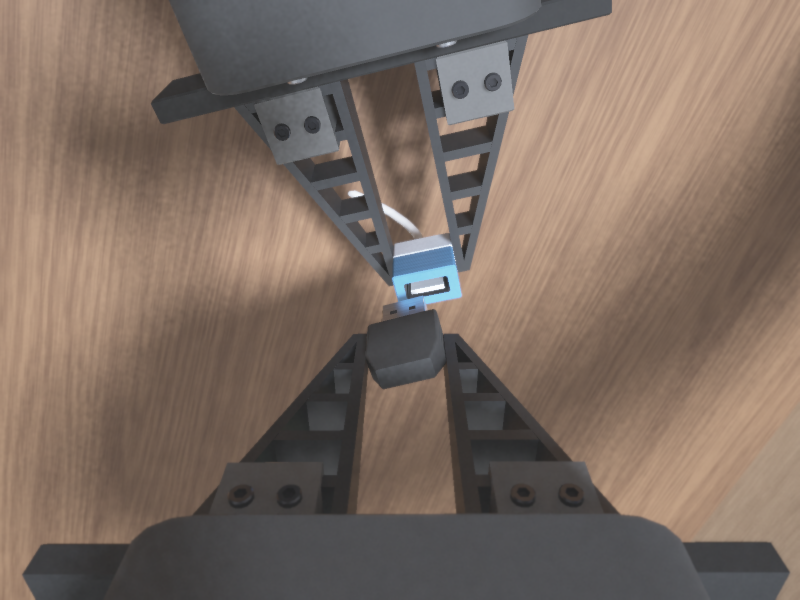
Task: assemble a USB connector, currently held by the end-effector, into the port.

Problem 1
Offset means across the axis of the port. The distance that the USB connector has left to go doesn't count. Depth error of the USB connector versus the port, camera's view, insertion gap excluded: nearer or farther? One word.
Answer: farther
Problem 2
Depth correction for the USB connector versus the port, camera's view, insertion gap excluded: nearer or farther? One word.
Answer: nearer
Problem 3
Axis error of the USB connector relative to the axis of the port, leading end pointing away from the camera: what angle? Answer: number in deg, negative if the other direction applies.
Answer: 2.3
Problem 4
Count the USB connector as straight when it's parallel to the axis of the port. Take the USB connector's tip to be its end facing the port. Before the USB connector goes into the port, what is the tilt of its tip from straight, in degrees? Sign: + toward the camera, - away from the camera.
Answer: -2.3°
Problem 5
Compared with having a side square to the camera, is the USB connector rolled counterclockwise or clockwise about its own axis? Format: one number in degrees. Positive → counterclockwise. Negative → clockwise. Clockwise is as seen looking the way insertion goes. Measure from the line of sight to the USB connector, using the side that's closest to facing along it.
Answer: 14.8
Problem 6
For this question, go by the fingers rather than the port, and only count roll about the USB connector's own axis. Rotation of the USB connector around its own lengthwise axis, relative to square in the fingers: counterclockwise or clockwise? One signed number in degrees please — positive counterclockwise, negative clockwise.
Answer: 15.4
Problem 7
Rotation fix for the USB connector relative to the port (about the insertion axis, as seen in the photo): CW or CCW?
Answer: CW
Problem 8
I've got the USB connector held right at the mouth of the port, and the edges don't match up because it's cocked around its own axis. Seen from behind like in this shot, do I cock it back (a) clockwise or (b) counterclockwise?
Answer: a
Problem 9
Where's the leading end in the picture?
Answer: (404, 307)
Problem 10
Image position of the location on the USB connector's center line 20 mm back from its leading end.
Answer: (405, 344)
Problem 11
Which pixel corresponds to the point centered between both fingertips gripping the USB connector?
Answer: (405, 344)
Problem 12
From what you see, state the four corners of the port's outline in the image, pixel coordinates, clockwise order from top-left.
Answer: (403, 284), (447, 275), (450, 291), (407, 300)
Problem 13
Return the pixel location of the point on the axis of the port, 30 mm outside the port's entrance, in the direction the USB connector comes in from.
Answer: (431, 347)
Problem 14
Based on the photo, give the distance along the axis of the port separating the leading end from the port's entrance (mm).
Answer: 5
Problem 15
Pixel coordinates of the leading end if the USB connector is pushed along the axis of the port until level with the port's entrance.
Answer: (404, 298)
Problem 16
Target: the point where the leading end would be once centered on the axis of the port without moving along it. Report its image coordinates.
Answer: (427, 296)
